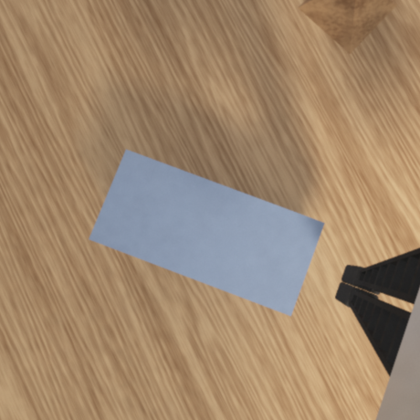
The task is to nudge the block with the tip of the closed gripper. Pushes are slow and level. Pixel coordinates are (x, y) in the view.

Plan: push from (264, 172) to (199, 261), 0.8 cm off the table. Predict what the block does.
It slides along with almost no turn.

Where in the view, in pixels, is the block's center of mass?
(215, 234)

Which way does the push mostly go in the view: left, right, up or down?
down
